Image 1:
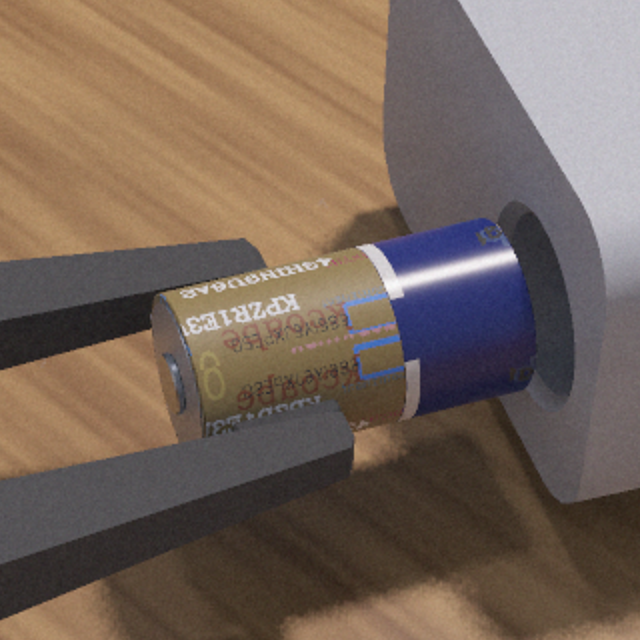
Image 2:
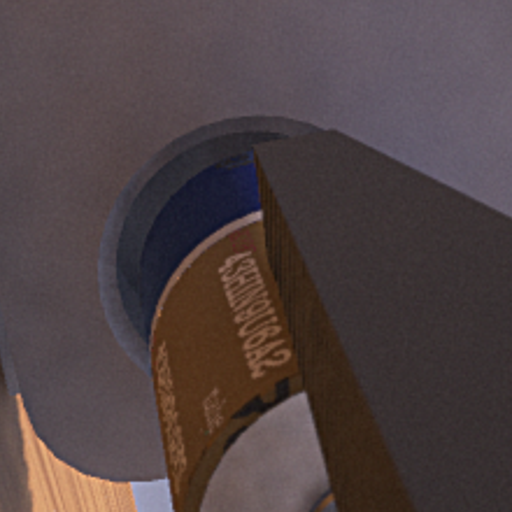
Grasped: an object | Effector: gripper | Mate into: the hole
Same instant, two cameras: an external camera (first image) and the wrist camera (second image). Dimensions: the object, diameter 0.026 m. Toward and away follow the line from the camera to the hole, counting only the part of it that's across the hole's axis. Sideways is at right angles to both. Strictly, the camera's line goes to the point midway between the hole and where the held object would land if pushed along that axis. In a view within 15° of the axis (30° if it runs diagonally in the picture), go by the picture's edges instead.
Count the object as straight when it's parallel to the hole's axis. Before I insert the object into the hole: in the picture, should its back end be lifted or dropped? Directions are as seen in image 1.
Lifted
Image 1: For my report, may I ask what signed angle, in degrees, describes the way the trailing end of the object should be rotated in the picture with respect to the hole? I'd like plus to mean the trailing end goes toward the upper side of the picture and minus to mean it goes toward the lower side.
+2°
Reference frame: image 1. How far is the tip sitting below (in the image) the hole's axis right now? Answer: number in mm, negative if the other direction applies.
-1.3
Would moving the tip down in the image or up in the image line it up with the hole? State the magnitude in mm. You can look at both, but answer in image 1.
down, 1.3 mm
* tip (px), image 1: (502, 304)
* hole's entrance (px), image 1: (532, 307)
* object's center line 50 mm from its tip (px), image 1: (176, 382)
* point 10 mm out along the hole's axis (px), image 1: (468, 320)
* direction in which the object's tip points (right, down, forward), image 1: [0.95, -0.24, 0.18]
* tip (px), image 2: (267, 274)
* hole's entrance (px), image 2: (249, 267)
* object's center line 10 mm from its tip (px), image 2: (282, 311)
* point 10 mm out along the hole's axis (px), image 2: (262, 299)
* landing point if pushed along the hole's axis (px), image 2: (260, 259)
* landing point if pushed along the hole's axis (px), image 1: (531, 297)
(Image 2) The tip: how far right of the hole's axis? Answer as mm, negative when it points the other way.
1.4
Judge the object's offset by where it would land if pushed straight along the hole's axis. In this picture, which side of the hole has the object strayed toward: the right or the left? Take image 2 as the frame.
It has strayed toward the right.
